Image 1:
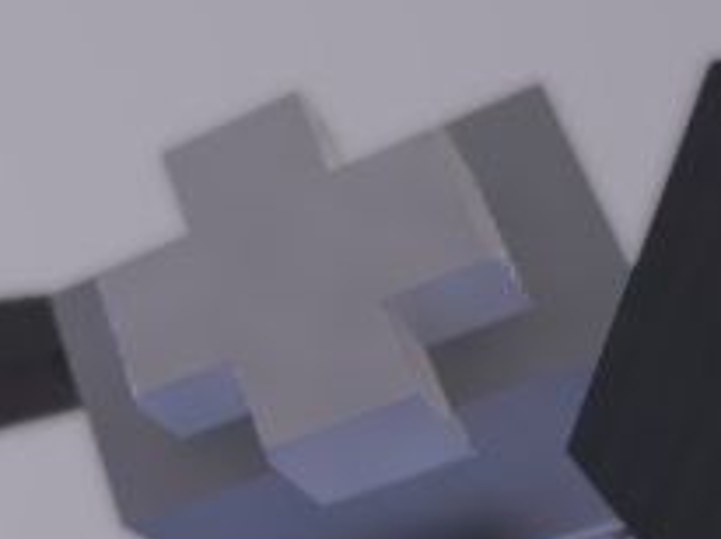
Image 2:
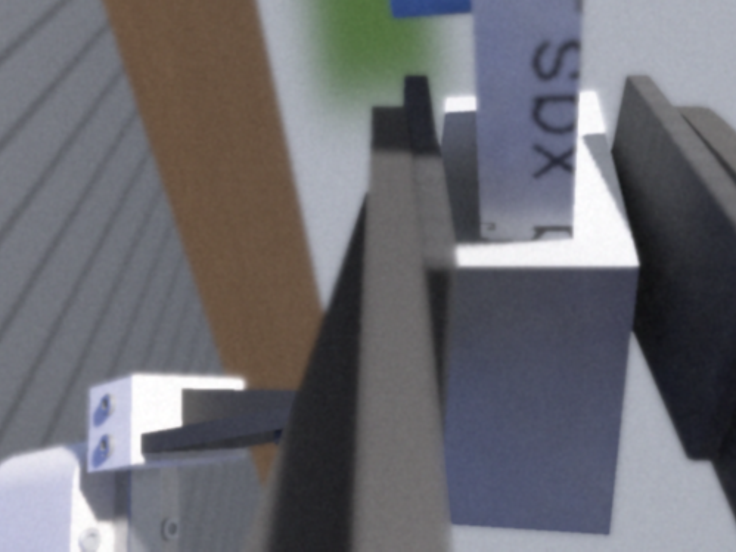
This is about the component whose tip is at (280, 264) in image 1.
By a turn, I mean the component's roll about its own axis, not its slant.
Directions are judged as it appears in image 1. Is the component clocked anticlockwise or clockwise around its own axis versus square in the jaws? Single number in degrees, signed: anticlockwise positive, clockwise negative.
+8

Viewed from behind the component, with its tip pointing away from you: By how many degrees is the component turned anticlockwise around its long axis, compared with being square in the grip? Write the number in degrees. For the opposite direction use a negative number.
-8
